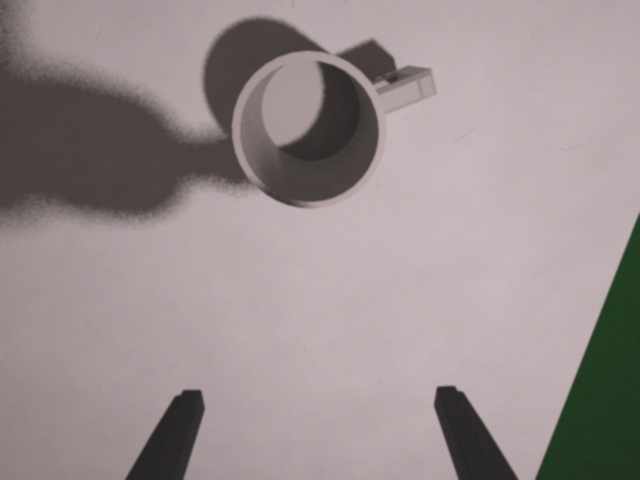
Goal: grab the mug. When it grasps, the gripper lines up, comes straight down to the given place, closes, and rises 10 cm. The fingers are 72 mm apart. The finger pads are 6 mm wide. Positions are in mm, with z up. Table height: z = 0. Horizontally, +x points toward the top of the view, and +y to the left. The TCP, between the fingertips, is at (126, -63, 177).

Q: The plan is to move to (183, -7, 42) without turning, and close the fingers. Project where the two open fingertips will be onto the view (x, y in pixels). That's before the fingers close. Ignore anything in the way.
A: (152, 130) and (280, 129)

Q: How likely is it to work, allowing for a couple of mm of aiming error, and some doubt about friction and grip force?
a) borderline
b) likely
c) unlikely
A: b
